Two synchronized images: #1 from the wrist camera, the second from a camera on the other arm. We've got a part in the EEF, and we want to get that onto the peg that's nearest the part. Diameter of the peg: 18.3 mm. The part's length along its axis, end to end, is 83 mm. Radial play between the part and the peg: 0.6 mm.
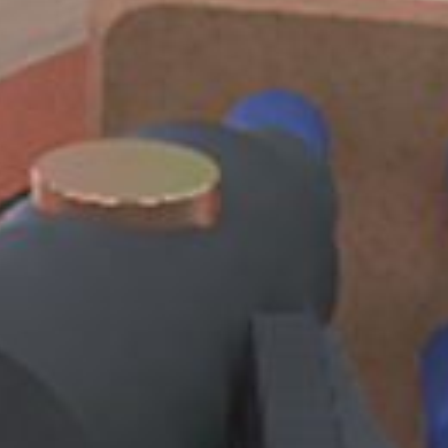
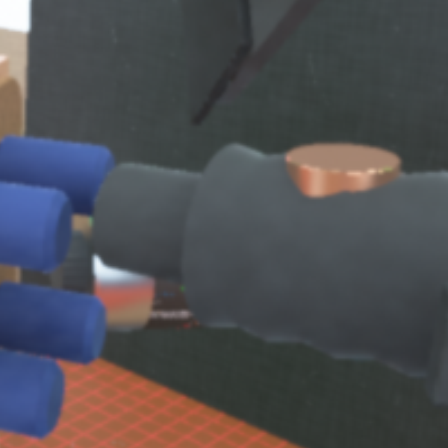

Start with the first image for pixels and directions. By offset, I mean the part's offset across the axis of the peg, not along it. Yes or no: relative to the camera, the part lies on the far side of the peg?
No

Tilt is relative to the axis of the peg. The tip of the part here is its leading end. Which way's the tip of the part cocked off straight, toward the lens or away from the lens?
Away

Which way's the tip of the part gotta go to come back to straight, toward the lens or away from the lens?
Toward

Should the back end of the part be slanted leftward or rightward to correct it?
It should be slanted rightward.

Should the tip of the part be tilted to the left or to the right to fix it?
The tip should be tilted to the left.
